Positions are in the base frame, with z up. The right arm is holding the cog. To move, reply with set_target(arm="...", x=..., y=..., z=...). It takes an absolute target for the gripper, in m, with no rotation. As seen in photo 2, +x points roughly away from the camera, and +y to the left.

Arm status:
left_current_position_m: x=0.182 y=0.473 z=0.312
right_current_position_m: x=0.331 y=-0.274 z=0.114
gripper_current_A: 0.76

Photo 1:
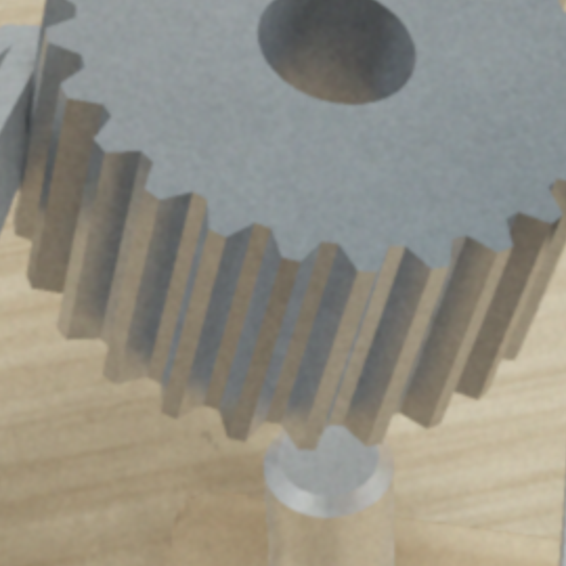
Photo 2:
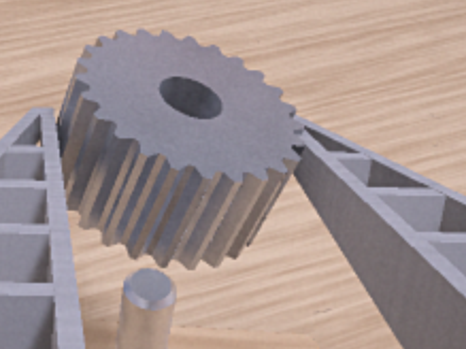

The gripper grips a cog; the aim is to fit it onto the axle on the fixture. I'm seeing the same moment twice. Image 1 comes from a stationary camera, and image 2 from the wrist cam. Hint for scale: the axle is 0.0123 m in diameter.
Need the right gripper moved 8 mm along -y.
set_target(arm="right", x=0.331, y=-0.282, z=0.114)
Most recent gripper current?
0.76 A
